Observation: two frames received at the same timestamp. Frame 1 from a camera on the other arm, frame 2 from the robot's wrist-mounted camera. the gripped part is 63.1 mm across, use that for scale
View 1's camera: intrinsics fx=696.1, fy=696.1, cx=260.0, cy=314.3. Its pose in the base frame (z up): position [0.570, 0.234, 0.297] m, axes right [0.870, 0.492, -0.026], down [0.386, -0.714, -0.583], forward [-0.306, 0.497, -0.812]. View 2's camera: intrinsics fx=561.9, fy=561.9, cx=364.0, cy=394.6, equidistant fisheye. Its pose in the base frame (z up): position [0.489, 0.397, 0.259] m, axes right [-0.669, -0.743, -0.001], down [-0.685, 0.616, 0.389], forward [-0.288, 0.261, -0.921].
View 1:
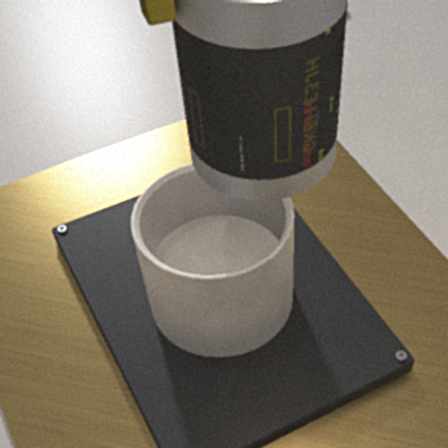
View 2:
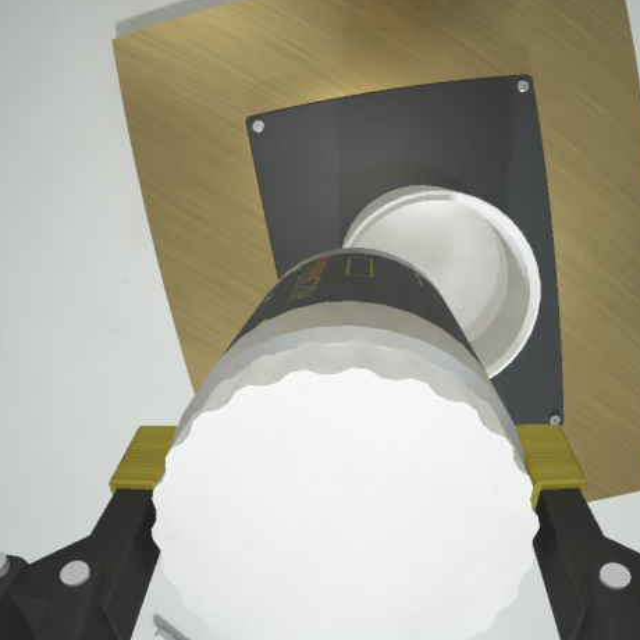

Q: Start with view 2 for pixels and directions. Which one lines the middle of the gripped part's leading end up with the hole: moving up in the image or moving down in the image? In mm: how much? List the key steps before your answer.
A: Leading end at (354, 346), hole at (438, 296)
Gap along the axis ≈ 17.0 mm
Pushed straight in, it lands at (355, 331)
Its miss has a component of 35.0 px down in the image
Scale that way ≈ 2.84 px/mm
Offset = 35.0 / 2.84 = 12.3 mm
Answer: Up, 12.3 mm
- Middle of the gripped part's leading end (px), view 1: (263, 152)
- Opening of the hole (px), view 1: (212, 214)
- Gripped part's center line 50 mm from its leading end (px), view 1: (260, 50)
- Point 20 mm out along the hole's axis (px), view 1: (208, 181)
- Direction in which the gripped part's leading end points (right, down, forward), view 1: [0.03, 0.58, 0.81]
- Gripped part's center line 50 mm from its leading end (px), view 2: (350, 413)
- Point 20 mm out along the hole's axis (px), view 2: (447, 311)
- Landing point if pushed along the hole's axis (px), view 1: (264, 181)
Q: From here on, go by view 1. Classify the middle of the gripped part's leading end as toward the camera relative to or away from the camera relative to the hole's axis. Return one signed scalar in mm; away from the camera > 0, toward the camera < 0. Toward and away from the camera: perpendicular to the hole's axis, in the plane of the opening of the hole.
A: +19.0
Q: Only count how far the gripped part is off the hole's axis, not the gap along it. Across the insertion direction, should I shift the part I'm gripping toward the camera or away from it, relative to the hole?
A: I should shift it toward the camera.
